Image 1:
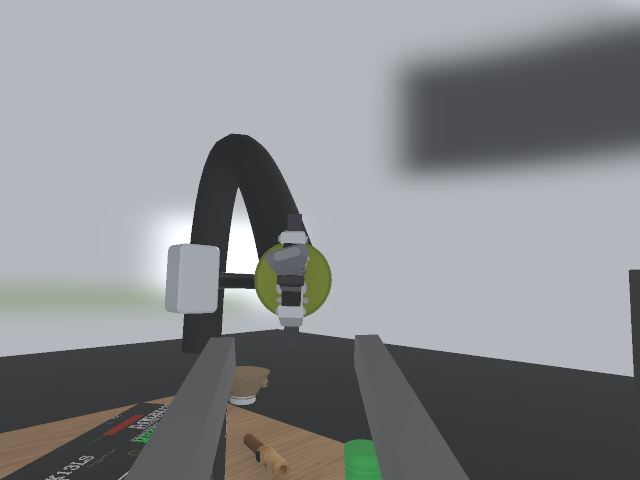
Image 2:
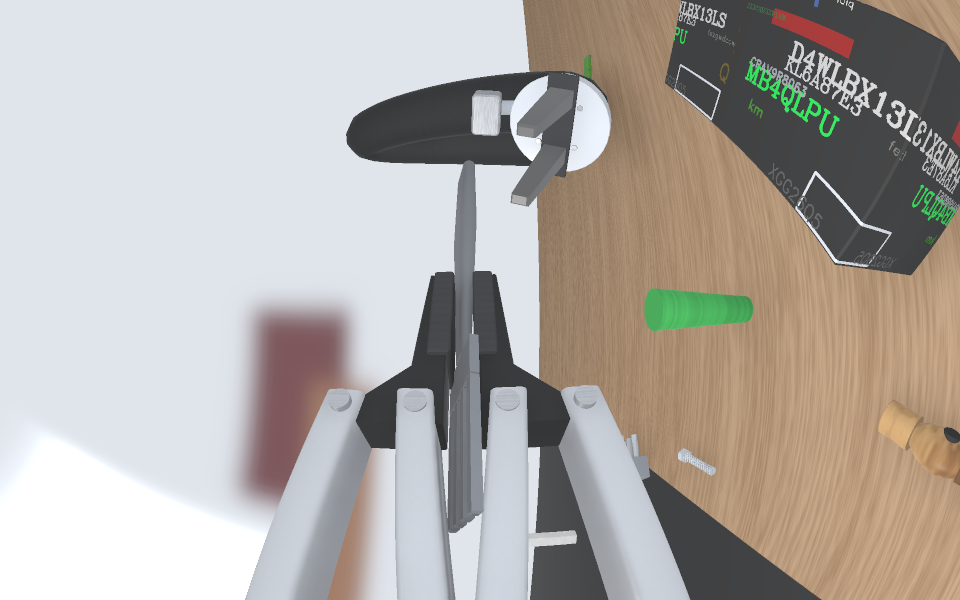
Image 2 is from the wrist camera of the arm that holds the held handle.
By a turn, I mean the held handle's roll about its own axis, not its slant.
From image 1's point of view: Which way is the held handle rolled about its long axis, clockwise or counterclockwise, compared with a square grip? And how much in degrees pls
Counterclockwise, 16°
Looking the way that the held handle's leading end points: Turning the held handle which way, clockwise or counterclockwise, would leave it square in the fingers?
Counterclockwise
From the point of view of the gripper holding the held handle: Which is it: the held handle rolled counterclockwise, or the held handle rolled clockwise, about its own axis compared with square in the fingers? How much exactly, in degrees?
Clockwise, 16°
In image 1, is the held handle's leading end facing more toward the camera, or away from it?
Toward
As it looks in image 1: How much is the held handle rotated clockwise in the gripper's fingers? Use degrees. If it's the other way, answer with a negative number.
-16
